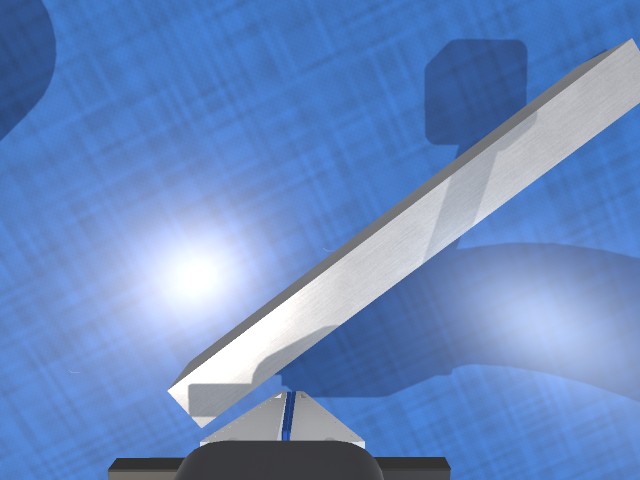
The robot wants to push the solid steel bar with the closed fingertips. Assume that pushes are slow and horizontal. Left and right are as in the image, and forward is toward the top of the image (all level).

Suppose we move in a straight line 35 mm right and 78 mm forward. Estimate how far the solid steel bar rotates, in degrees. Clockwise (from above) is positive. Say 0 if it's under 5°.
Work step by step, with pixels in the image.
The push goes from [291, 397] to [359, 251].
In the image, it goes mostly up.
The center of mass is at [395, 241].
The push's line passes left of the center of mass.
Pushing up, left of the center of mass, turns it clockwise.
Answer: 16

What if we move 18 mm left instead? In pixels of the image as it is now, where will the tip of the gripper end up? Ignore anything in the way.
[257, 397]
